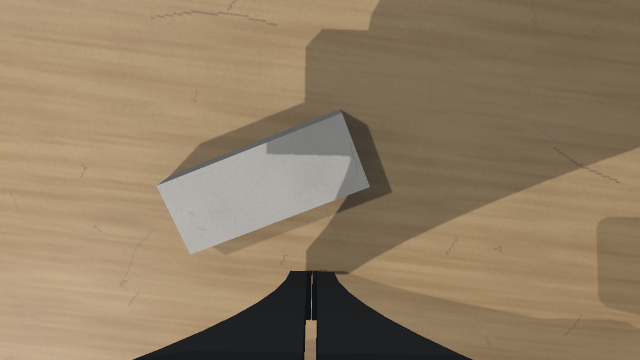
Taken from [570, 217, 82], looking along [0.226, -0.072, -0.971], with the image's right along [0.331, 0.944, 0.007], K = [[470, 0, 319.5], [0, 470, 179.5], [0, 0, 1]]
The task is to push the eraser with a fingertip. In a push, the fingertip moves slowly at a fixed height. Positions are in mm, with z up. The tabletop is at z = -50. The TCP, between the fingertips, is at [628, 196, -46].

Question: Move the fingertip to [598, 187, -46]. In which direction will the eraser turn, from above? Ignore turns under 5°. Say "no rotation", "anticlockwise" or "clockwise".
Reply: clockwise

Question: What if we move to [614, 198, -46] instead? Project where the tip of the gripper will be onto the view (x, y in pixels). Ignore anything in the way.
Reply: [302, 234]
